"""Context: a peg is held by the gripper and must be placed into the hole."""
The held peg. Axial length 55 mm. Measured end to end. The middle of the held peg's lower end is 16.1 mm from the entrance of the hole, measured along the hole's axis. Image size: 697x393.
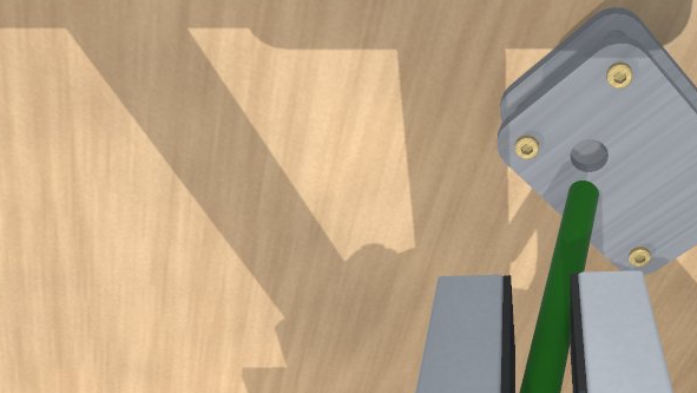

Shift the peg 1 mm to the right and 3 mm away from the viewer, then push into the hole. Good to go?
No. Swing the peg's tail end 9° to the right, pivoting on its tip. Then make that move, and slide it straight in.
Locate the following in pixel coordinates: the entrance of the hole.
(589, 156)
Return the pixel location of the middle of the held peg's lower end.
(584, 191)
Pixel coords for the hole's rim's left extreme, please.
(570, 157)
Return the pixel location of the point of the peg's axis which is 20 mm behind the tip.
(567, 267)
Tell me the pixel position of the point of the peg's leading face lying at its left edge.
(573, 190)
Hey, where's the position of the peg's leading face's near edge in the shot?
(583, 181)
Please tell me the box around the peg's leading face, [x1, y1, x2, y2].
[573, 181, 595, 200]
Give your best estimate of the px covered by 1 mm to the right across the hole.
5.5
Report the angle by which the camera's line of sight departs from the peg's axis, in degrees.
35
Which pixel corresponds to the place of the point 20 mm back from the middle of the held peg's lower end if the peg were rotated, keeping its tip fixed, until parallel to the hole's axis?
(588, 268)
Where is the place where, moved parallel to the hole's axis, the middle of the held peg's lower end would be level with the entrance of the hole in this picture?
(581, 140)
